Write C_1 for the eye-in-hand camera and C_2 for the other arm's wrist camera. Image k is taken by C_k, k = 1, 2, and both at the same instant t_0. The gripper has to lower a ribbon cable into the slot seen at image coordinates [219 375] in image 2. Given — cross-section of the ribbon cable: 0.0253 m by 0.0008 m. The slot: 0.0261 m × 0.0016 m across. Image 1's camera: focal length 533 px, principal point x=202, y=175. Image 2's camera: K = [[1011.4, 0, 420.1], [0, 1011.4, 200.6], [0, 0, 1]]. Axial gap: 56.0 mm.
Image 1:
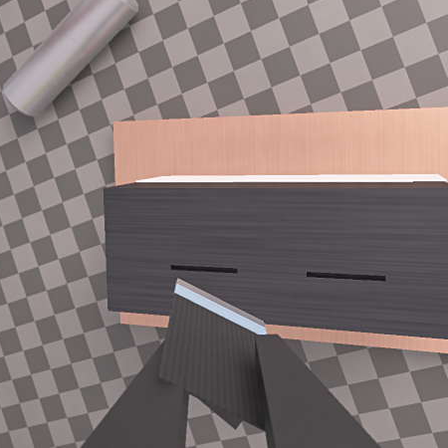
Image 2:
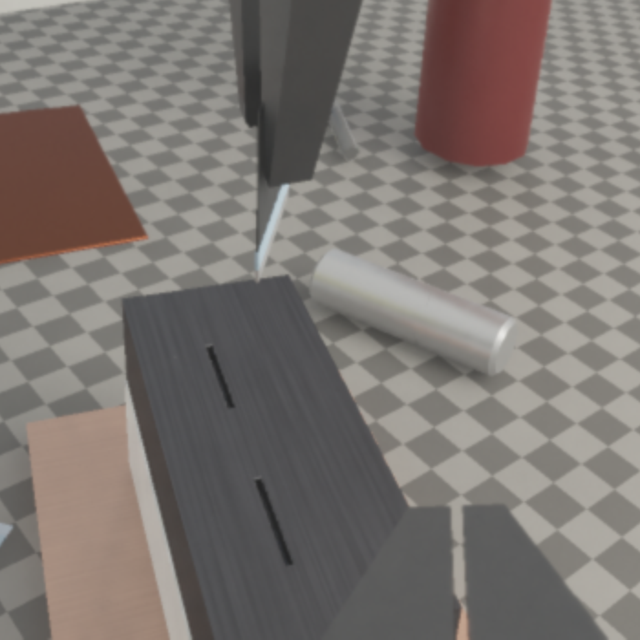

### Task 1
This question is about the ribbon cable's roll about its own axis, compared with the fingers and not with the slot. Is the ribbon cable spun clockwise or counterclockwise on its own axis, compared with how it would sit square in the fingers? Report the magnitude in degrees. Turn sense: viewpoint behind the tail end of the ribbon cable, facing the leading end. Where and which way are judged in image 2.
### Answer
30 deg clockwise
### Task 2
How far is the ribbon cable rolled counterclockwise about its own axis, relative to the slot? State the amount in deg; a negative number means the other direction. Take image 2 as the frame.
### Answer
-30
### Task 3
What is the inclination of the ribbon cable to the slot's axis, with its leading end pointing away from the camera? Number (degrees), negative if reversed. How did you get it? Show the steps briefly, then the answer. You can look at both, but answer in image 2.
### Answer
If it were straight, the ribbon cable would be seen about 58° from end-on
It's seen about 40° from end-on
Its tail end leans 58 - 40 = 18° closer to the camera, so its leading end points farther from the camera
=> 18
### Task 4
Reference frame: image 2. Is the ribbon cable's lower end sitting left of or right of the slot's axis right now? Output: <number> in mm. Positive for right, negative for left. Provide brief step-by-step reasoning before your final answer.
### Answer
Leading end at x=272, y=237, slot at x=219, y=375
Gap along the axis ≈ 56.0 mm
Pushed straight in, it lands at x=266, y=430
Its miss has a component of 47.4 px right
Scale that way ≈ 4.0 px/mm
Offset = 47.4 / 4.0 = 11.8 mm
=> 11.8
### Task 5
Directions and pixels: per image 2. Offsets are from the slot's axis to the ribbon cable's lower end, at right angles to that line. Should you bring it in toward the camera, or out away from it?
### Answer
Out away from it
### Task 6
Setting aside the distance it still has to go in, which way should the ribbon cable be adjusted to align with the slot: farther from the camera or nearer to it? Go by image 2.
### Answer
Farther
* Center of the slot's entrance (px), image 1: x=202, y=269
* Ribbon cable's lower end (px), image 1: x=220, y=301
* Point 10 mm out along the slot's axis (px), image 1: x=194, y=275
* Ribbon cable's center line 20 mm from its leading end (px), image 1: x=221, y=335
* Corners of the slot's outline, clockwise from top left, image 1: x=170, y=265, x=236, y=269, x=236, y=273, x=170, y=269
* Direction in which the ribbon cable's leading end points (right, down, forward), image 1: [0.02, -0.15, 0.99]
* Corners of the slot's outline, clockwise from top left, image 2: x=205, y=345, x=211, y=344, x=234, y=406, x=228, y=407
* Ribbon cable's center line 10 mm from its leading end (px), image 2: x=273, y=207
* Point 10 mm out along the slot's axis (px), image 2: x=219, y=344
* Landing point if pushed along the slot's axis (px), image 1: x=265, y=256
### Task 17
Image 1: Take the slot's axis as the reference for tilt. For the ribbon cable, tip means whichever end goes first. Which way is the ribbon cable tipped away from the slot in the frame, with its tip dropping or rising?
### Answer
rising
